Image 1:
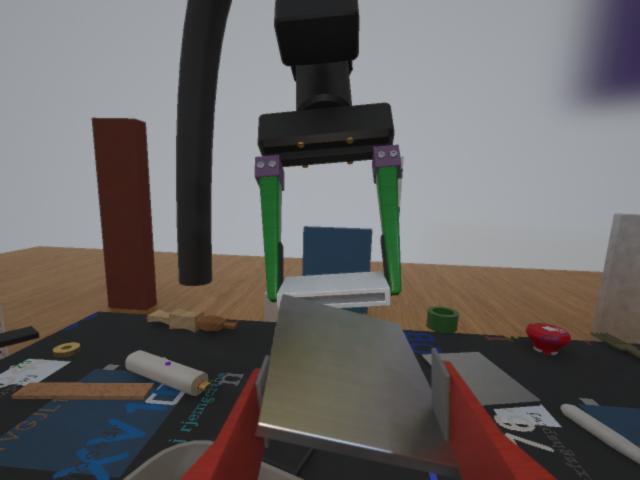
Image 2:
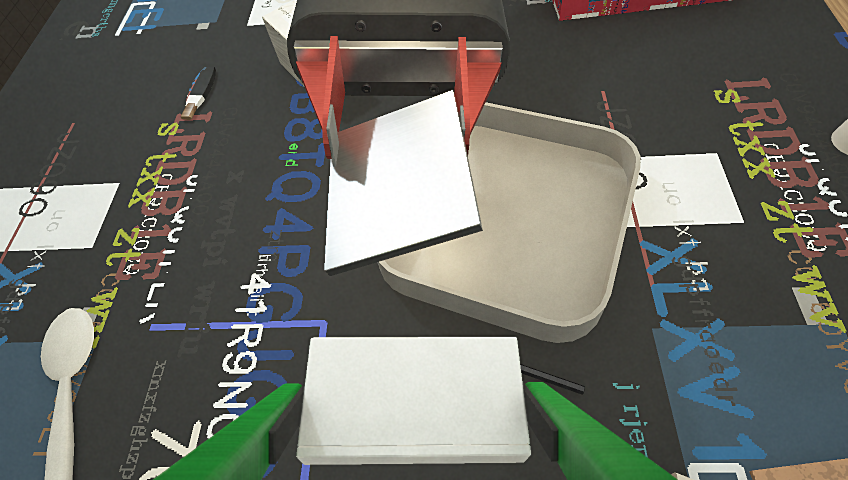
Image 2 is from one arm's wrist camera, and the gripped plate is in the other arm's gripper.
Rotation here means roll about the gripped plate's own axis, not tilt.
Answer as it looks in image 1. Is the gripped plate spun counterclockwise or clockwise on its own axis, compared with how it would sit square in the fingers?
Clockwise

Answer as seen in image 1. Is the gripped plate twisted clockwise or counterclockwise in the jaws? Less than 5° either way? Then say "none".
Clockwise

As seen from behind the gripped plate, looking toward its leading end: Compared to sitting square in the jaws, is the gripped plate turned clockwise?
Yes

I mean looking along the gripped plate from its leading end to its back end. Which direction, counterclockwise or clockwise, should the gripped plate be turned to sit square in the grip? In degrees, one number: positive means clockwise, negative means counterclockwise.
21.3
